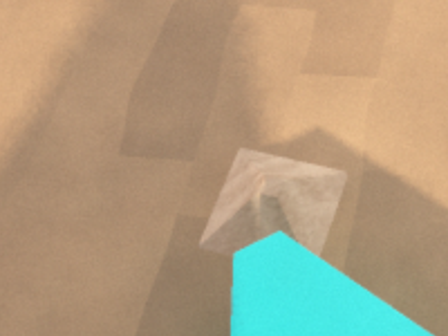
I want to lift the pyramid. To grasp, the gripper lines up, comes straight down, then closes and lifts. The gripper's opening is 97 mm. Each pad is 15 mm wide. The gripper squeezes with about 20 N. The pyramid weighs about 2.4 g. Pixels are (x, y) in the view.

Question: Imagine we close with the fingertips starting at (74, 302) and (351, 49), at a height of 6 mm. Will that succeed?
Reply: No
